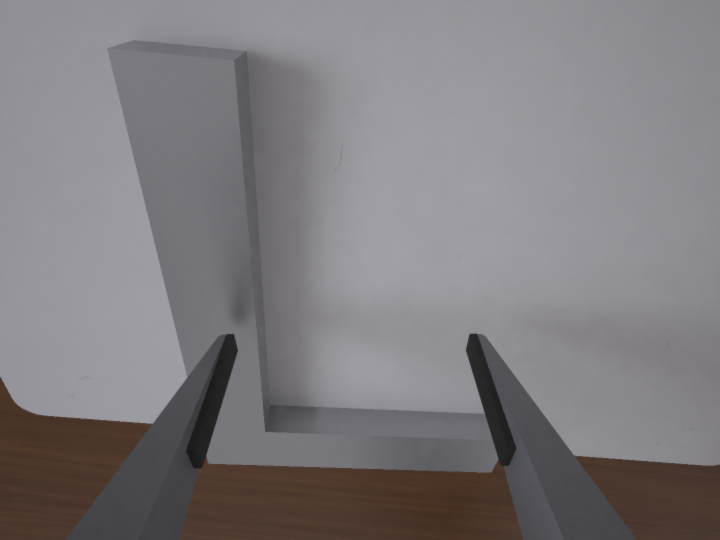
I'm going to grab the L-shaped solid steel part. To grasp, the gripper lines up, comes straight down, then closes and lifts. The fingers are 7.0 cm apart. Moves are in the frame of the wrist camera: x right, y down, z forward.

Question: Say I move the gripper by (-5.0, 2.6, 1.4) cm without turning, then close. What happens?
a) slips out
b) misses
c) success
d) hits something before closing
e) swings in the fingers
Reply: b

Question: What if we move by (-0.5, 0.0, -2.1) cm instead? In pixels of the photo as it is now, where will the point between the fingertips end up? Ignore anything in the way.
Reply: (329, 355)

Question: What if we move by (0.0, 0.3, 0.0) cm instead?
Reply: (352, 351)
